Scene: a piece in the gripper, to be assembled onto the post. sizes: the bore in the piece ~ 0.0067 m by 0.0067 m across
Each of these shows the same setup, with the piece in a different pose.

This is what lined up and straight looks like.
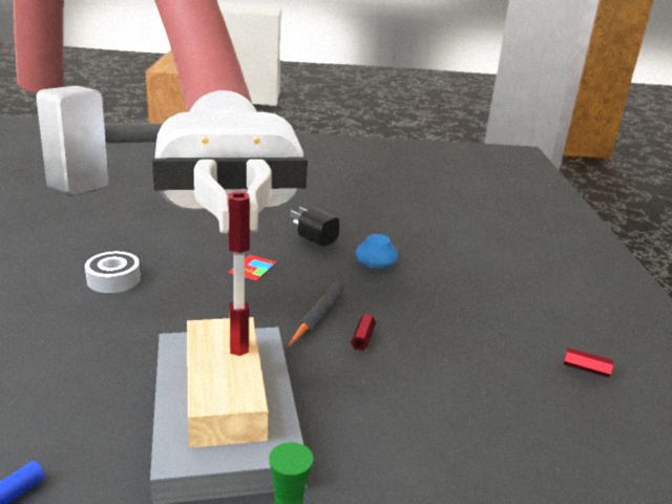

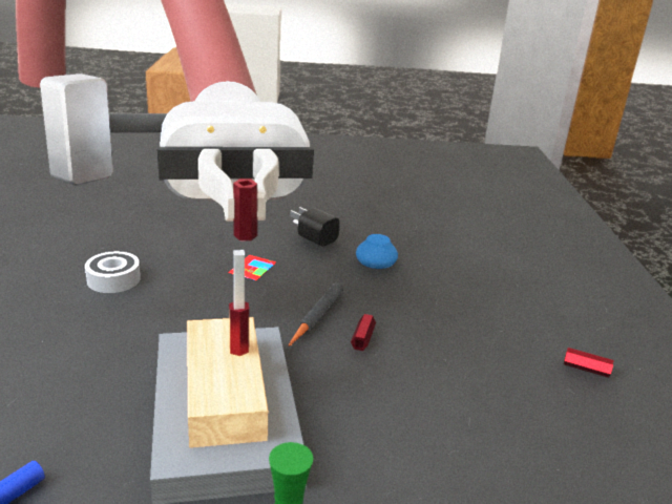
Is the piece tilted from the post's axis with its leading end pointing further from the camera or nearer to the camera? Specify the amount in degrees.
1.0° further

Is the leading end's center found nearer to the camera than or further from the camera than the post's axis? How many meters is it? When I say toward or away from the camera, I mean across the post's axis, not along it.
0.0013 m nearer

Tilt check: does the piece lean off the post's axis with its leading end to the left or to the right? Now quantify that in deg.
0.4° right
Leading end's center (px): (245, 236)
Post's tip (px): (239, 252)
